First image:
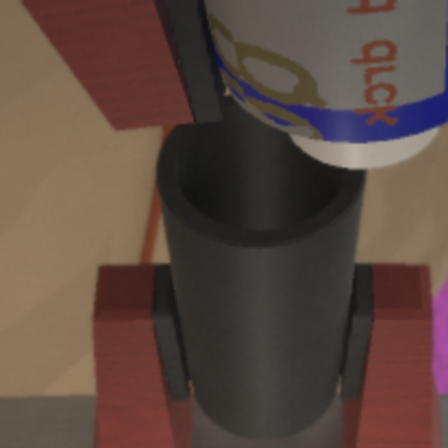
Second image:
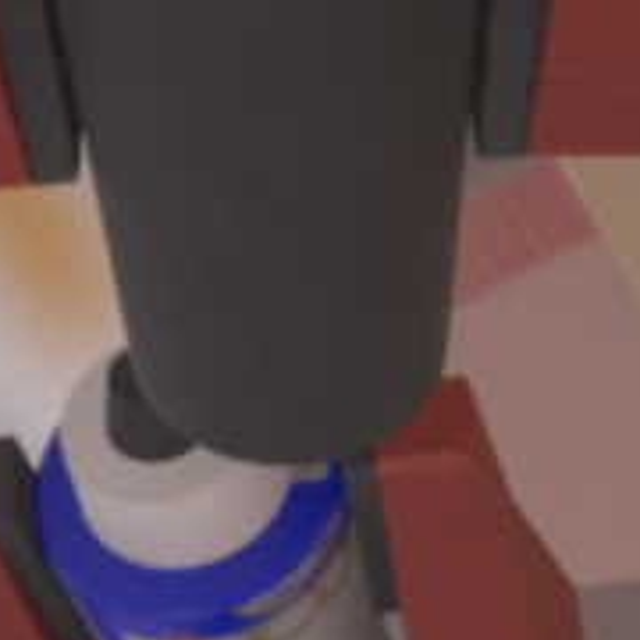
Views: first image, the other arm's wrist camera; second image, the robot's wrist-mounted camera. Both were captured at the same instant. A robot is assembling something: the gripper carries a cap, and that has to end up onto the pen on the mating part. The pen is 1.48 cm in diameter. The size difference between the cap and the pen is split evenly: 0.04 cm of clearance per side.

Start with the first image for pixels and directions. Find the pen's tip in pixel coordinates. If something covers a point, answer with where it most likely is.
[365, 148]
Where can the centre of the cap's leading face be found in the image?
[261, 161]
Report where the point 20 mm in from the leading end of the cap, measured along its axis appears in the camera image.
[263, 280]
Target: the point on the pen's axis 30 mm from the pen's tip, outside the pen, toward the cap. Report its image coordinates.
[373, 319]
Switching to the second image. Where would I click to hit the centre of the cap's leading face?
[289, 336]
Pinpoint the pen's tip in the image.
[141, 372]
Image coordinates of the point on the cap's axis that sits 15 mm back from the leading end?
[278, 169]
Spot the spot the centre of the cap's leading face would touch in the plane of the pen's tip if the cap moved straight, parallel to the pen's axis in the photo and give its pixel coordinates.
[292, 347]
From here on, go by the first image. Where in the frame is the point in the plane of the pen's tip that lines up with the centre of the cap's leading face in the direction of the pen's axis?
[259, 152]
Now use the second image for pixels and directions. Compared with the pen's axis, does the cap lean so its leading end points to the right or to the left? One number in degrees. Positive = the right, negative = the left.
-7
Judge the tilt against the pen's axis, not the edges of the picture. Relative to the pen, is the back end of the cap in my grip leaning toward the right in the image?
Yes
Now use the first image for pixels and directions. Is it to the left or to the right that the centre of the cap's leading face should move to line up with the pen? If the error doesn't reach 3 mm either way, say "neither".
Right
